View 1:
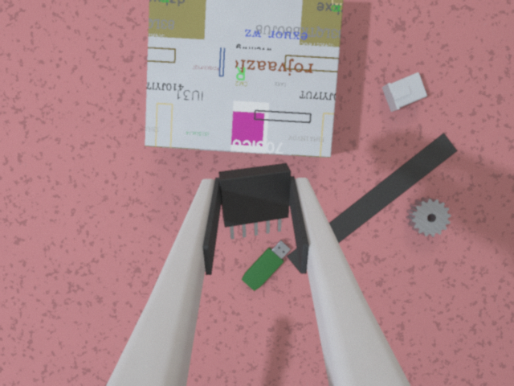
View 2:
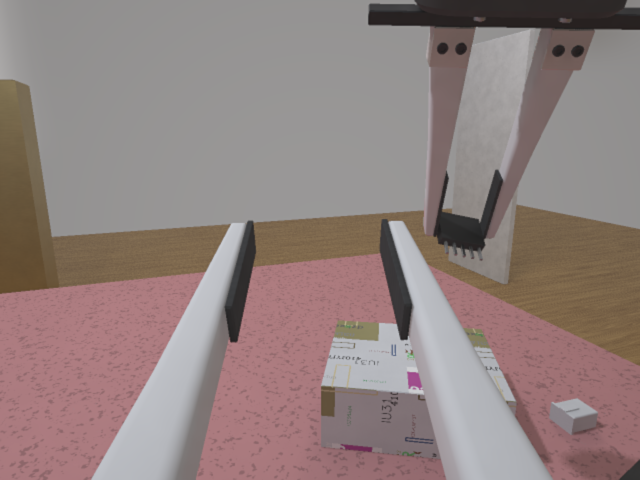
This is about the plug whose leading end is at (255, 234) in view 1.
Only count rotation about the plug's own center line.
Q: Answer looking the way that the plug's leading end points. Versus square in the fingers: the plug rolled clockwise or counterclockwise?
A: Counterclockwise
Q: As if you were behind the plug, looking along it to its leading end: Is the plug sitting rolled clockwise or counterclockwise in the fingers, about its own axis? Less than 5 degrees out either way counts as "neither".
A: Counterclockwise
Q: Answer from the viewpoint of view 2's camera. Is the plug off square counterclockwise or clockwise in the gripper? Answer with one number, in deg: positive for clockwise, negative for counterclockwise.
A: +12
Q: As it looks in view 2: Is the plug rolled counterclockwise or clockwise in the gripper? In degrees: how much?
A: 12 degrees clockwise
